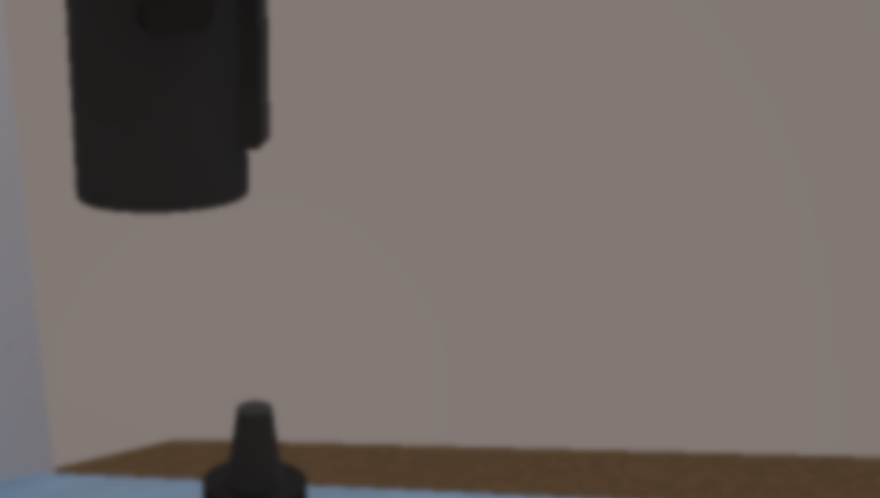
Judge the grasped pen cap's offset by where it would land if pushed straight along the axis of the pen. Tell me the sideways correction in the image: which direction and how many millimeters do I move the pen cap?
Right, 11.0 mm

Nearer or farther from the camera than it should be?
nearer

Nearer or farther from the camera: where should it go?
farther

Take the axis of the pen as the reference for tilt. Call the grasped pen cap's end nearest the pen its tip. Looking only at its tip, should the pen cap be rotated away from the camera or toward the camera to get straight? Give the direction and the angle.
Away from the camera, 5°

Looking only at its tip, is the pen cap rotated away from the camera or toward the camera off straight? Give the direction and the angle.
Toward the camera, 5°

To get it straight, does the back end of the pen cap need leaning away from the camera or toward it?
Toward the camera
